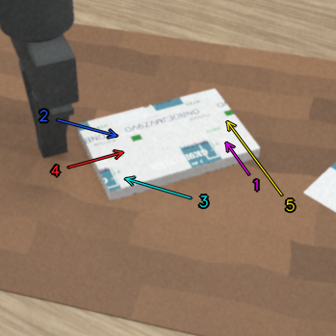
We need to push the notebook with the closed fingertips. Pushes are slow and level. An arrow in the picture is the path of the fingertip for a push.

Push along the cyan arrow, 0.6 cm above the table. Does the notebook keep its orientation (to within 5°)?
No.
